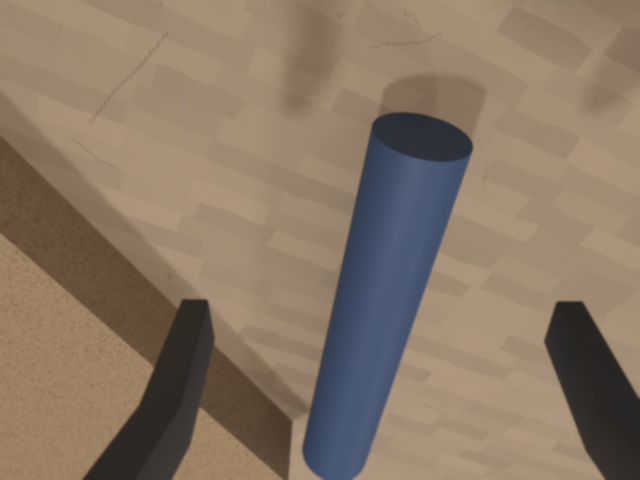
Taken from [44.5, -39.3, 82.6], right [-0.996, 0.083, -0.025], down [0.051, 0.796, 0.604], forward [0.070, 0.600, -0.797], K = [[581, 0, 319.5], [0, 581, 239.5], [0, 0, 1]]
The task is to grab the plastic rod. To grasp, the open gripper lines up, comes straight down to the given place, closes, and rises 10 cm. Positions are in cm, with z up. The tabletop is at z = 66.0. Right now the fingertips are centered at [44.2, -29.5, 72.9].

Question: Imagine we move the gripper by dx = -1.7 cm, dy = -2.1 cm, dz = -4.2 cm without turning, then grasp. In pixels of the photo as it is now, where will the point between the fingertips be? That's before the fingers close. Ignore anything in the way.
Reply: [432, 150]

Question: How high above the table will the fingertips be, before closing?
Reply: 2.6 cm

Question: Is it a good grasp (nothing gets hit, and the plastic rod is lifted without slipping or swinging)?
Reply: No.
